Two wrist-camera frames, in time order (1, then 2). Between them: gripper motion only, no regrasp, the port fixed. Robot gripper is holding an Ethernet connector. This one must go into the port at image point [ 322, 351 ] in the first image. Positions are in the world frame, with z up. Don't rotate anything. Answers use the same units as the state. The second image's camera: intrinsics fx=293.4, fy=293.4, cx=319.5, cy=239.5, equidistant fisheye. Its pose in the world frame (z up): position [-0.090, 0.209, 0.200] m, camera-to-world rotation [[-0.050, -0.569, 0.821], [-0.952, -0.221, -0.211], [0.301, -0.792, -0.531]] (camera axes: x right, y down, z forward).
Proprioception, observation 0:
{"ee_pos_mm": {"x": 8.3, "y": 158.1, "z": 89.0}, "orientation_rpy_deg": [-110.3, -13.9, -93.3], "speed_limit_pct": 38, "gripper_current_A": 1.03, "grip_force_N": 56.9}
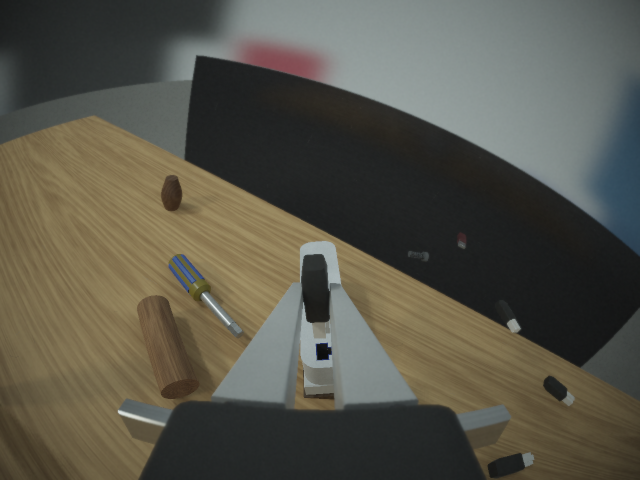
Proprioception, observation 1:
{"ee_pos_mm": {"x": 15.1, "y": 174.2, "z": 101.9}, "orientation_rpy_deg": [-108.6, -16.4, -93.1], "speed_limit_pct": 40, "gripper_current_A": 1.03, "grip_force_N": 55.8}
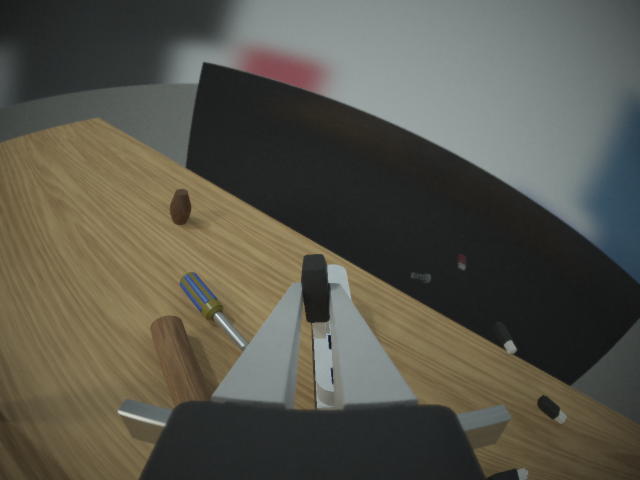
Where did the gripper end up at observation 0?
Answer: {"x": 8.3, "y": 158.1, "z": 89.0}
